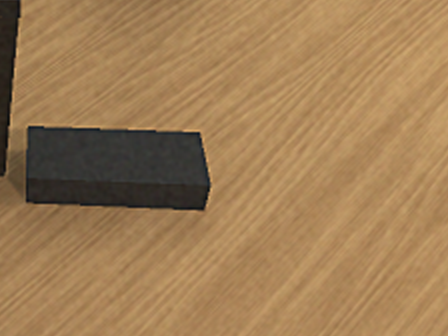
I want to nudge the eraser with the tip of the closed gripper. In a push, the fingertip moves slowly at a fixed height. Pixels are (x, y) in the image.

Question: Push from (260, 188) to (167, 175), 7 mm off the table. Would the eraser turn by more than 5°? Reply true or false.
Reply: false
